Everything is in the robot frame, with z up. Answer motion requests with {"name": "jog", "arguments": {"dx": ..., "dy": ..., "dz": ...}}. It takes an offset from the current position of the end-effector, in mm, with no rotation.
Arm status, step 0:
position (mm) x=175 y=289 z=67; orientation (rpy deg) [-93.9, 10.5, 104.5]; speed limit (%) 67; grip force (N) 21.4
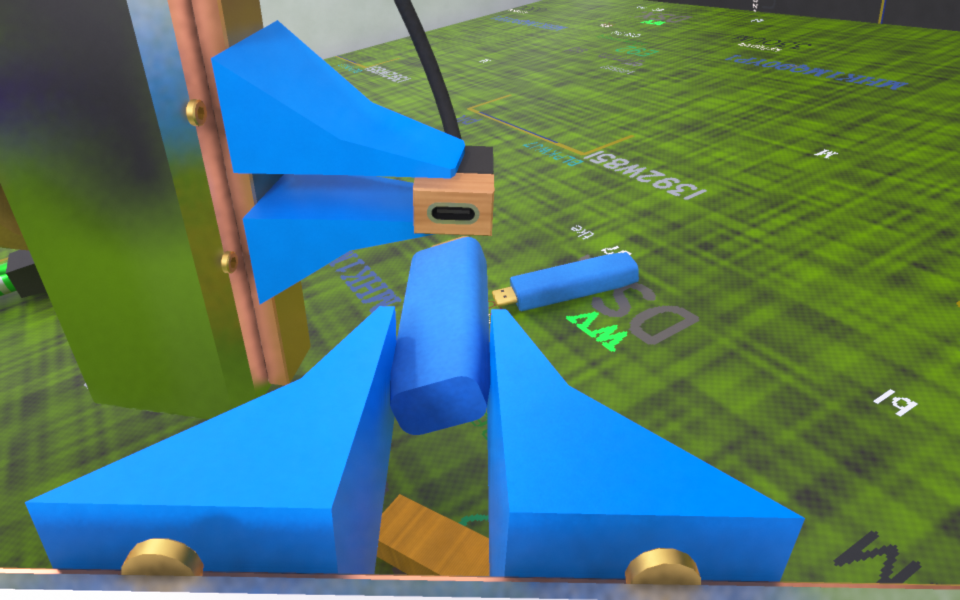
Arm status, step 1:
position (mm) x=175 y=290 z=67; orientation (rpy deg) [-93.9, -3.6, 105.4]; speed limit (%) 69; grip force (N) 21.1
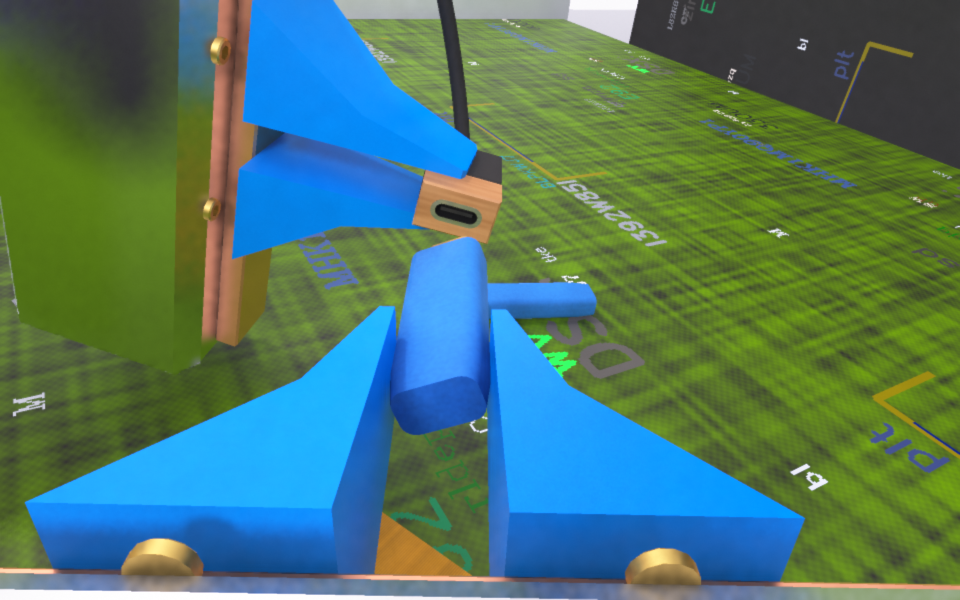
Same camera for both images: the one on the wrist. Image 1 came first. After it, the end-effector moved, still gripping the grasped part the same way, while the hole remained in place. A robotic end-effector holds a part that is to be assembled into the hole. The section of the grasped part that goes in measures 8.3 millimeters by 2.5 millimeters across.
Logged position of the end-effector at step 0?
x=175 y=289 z=67
